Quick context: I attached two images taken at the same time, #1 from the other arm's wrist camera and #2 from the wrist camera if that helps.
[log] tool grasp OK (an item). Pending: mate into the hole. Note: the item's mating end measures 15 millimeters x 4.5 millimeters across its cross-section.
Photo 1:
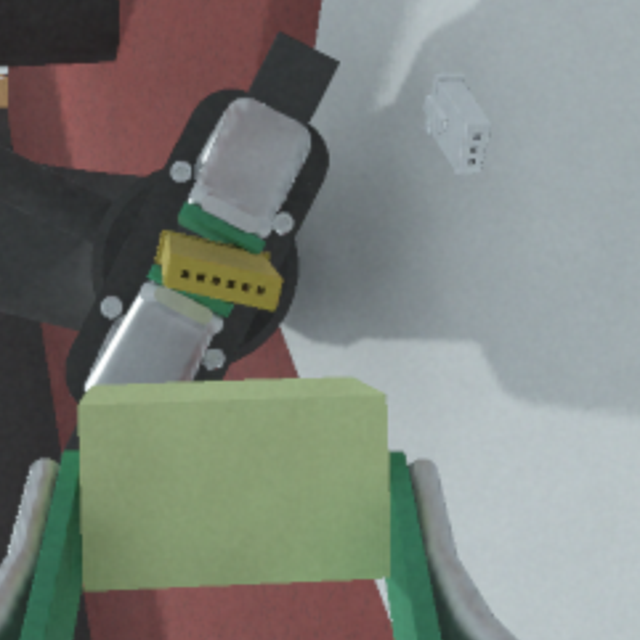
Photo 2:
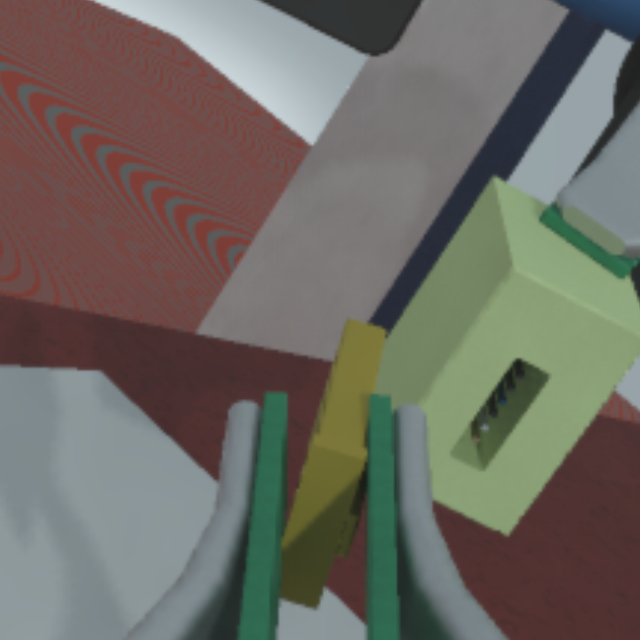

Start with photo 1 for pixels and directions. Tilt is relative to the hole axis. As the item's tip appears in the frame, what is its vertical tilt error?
Tip tilted down
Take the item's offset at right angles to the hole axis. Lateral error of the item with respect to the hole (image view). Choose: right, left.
Left
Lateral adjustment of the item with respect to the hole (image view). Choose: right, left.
Right
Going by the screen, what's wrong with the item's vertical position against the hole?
It's high
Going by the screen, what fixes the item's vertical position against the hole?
Bring it lower
